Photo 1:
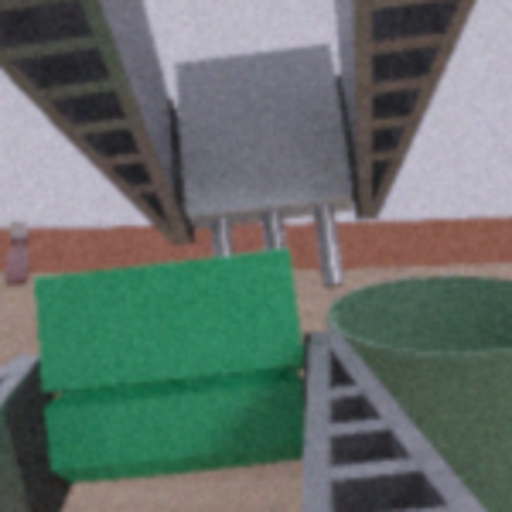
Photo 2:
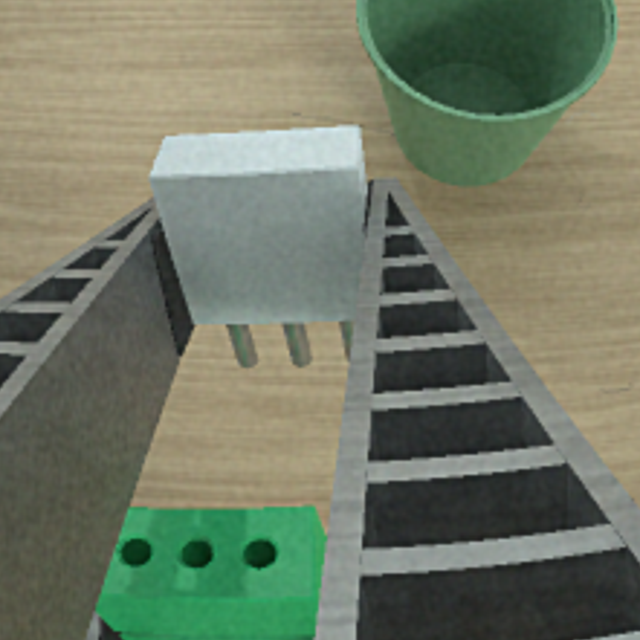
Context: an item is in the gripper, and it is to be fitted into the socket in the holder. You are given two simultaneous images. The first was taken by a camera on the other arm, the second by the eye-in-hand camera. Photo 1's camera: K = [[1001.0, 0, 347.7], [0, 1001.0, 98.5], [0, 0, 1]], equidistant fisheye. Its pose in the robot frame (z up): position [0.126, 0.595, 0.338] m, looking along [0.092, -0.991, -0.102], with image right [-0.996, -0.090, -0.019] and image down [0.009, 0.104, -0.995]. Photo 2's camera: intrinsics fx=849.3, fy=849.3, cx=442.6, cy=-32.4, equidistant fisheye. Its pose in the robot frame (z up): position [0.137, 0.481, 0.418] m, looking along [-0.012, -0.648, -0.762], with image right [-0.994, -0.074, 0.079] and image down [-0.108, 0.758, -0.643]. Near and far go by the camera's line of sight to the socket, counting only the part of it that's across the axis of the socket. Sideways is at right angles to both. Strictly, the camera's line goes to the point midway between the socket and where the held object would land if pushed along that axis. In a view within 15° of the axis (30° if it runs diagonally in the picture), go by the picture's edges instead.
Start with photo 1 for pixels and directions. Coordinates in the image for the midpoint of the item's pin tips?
(280, 292)
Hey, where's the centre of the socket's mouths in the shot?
(167, 272)
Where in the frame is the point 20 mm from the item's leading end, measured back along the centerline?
(266, 166)
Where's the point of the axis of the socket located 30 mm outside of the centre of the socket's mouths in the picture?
(146, 40)
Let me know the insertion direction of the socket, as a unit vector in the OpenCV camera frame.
[0.14, 0.94, -0.32]
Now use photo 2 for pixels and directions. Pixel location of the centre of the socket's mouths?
(196, 552)
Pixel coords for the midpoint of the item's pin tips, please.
(301, 359)
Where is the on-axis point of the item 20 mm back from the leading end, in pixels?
(278, 260)
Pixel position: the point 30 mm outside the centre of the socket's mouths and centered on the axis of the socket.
(116, 422)
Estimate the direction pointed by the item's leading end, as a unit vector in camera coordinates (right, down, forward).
[0.05, 0.92, 0.39]
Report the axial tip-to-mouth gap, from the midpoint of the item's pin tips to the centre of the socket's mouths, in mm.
0.3
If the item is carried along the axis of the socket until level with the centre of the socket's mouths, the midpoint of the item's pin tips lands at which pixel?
(302, 360)
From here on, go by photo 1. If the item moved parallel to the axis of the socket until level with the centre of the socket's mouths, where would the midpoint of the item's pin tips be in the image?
(281, 294)
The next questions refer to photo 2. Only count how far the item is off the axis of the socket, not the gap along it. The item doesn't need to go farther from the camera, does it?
No, it doesn't.
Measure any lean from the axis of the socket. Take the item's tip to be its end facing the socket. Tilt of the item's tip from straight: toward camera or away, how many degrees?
Toward, 2°
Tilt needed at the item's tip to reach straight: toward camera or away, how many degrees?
Away, 2°
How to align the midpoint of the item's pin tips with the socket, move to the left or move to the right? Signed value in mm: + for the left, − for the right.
23.7
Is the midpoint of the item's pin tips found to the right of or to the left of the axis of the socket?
Right
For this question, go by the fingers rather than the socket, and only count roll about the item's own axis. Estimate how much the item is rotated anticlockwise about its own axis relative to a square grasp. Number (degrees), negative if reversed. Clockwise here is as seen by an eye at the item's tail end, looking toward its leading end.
0
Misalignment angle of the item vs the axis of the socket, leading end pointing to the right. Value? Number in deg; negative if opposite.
-2
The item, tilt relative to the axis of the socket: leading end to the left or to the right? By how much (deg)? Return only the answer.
2 degrees left
